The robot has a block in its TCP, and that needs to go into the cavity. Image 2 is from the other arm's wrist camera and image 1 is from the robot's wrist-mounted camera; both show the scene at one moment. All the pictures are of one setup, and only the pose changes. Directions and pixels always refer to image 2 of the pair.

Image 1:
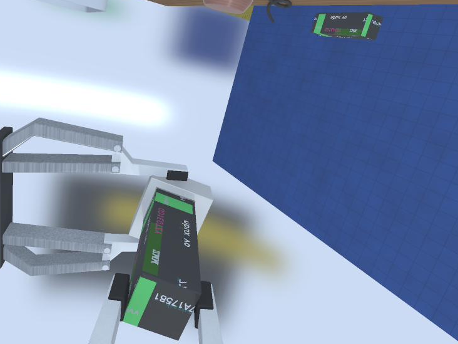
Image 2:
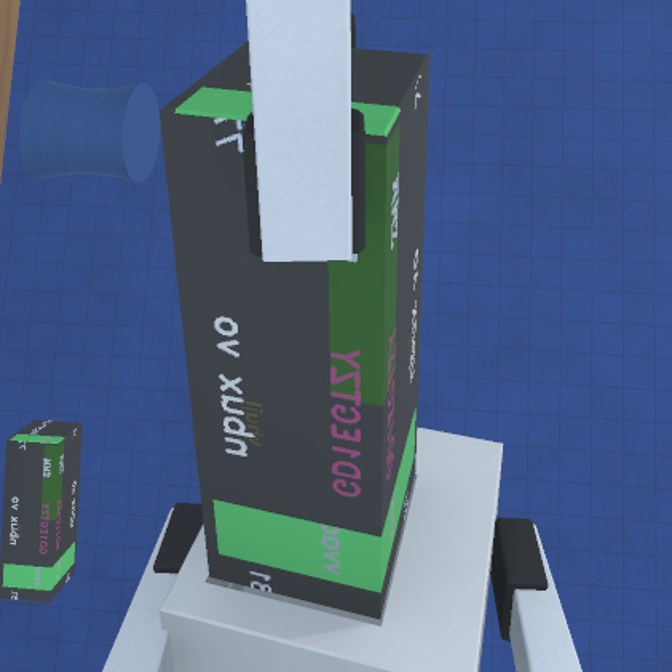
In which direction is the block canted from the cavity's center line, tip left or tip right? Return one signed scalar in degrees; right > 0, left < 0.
0
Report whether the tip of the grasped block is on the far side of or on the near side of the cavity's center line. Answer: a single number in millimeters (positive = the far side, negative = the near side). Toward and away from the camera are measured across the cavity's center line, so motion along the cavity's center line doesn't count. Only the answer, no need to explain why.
+0.2

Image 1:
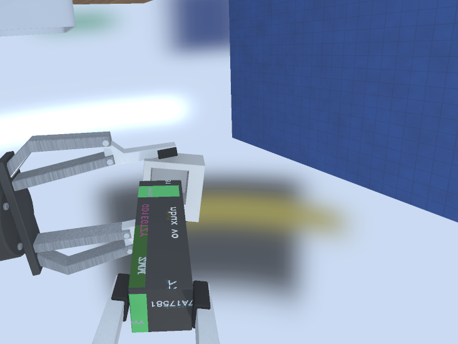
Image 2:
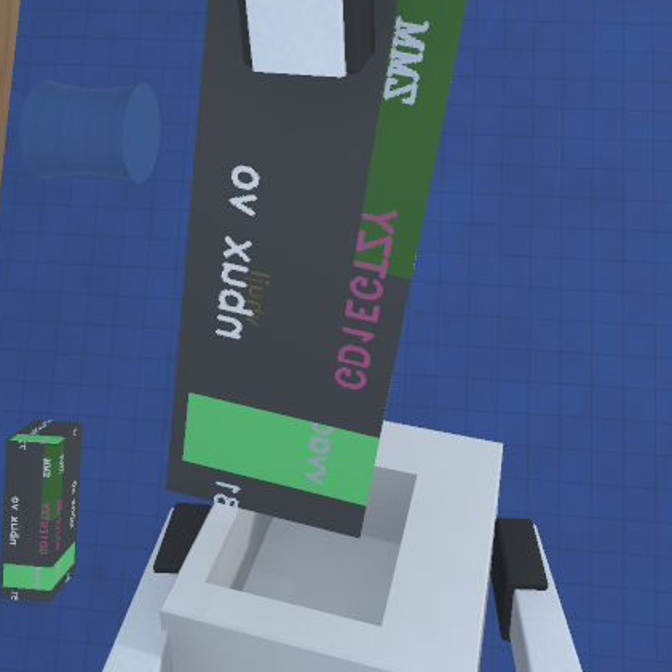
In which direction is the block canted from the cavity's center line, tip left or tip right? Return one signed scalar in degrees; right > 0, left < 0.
-9
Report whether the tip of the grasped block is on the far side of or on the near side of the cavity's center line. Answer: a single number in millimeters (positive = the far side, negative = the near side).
-3.5

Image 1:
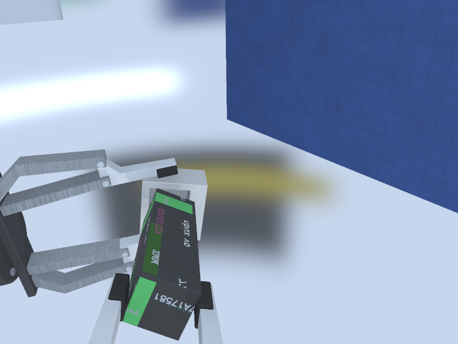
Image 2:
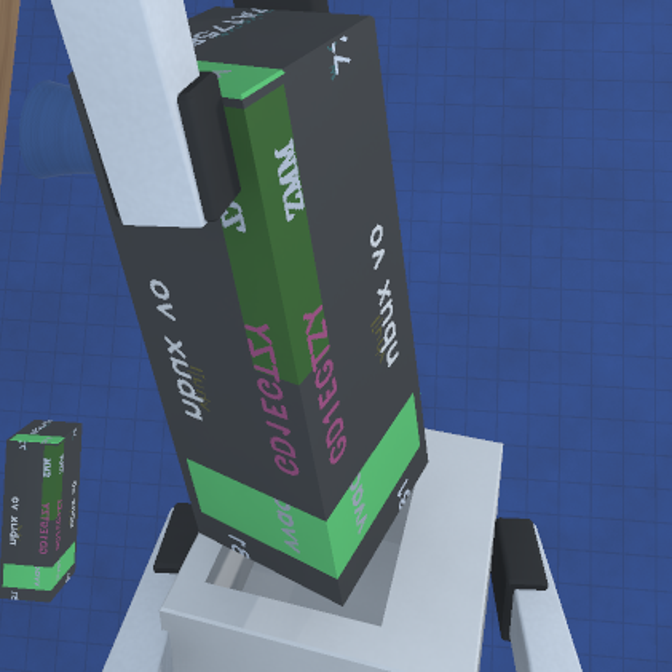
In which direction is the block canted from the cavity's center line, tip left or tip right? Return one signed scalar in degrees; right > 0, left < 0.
+7
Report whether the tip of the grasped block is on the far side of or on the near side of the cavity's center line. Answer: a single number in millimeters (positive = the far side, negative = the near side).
0.0

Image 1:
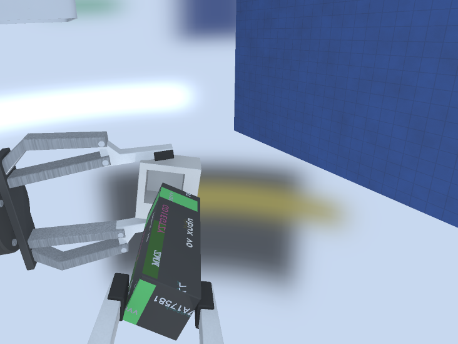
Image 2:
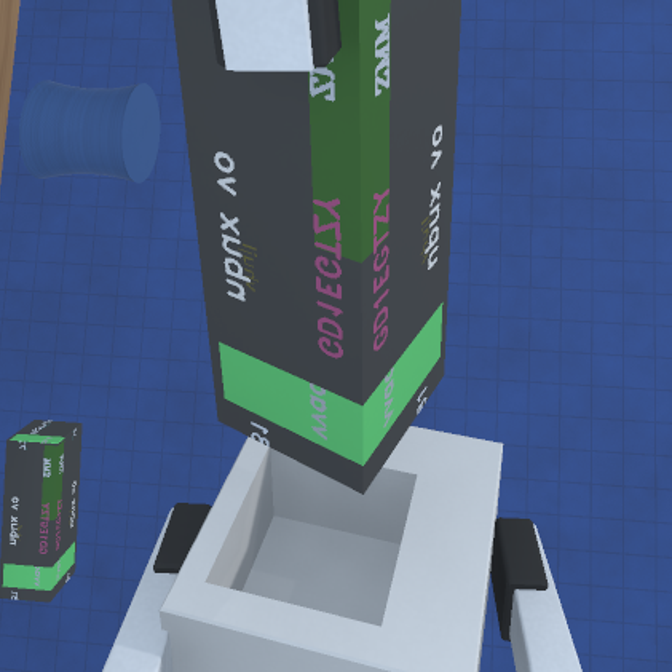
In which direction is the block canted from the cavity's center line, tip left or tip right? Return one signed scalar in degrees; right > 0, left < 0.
+1
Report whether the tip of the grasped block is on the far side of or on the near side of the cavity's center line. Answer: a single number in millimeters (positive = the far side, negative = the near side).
+7.5

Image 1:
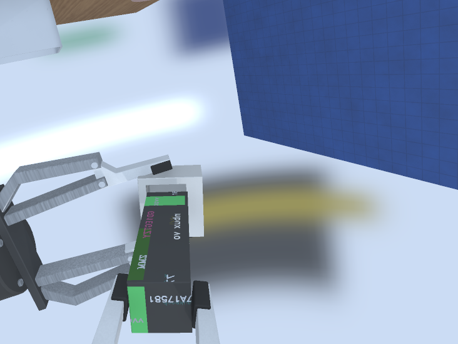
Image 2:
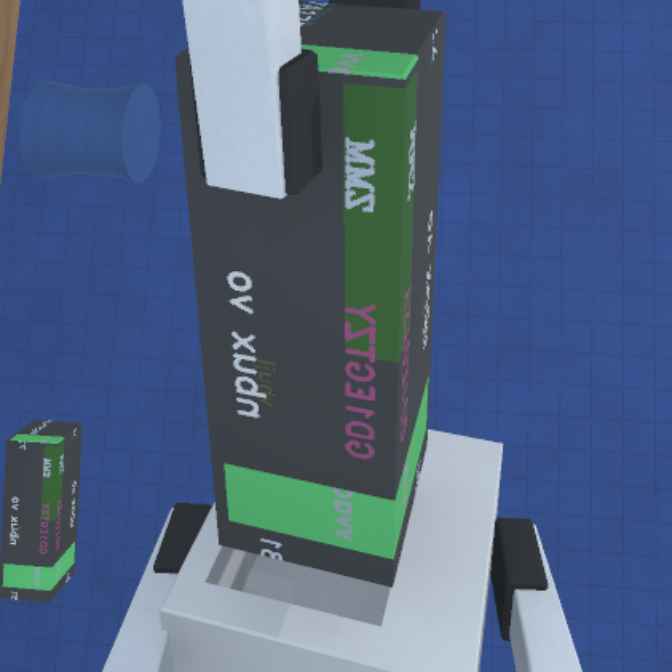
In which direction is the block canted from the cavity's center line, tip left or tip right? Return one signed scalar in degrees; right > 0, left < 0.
0
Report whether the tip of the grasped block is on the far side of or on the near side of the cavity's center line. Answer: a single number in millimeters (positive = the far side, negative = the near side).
+0.6
